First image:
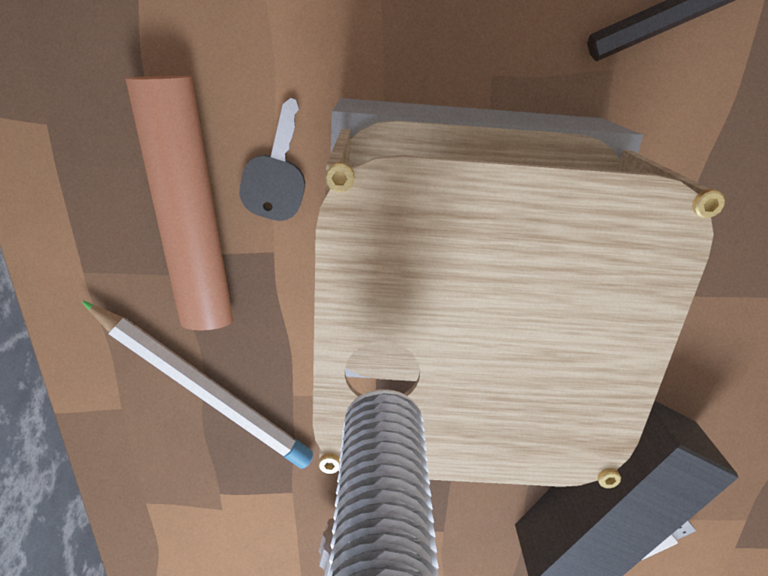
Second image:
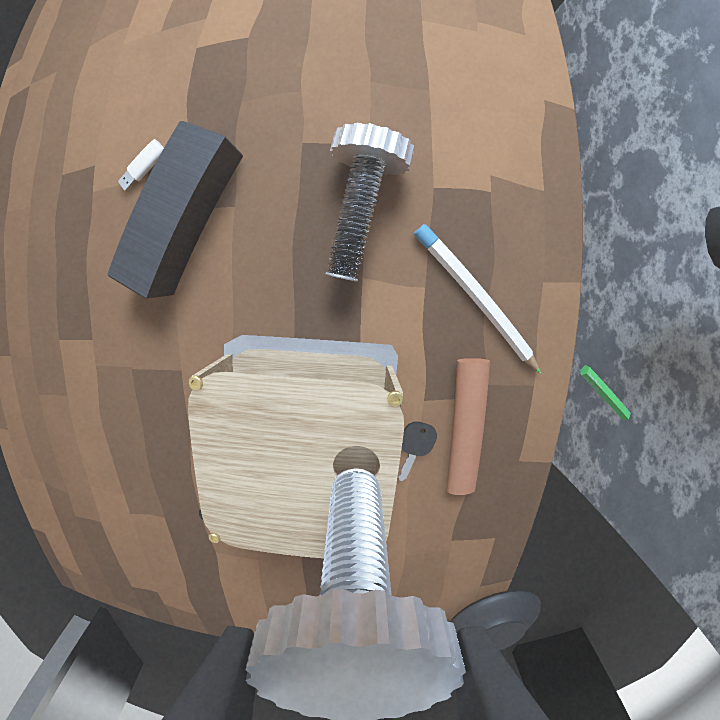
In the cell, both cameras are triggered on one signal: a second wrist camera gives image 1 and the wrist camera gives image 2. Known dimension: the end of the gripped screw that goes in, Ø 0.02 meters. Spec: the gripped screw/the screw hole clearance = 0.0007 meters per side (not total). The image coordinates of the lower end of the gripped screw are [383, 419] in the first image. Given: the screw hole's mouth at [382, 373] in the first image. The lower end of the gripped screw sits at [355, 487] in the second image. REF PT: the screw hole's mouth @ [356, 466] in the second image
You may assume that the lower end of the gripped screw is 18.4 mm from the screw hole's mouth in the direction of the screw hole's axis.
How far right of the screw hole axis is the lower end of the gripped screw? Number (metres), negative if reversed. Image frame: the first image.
0.0003
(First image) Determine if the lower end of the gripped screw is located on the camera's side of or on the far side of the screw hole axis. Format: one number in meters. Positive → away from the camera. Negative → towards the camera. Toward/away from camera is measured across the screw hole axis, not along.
0.0006
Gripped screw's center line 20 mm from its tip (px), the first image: [383, 481]
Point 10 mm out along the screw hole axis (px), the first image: [382, 396]
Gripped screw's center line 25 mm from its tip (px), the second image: [355, 527]
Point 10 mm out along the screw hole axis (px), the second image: [356, 478]
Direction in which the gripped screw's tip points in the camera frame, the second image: [0.00, -0.24, 0.97]
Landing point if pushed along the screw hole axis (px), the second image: [355, 465]
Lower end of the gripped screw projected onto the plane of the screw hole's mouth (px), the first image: [383, 375]
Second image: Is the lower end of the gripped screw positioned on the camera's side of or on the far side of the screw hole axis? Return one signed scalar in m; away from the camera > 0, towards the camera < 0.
-0.0006
